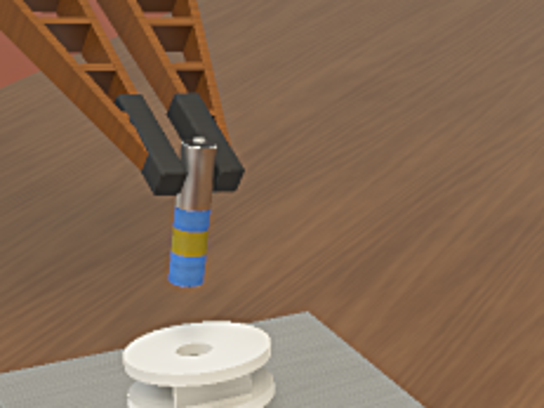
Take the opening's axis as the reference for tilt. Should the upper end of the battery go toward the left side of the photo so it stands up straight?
Yes

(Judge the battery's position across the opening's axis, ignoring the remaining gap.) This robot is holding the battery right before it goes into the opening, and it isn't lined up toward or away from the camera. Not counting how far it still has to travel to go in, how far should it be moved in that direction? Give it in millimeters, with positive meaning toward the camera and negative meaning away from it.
+3.7 mm
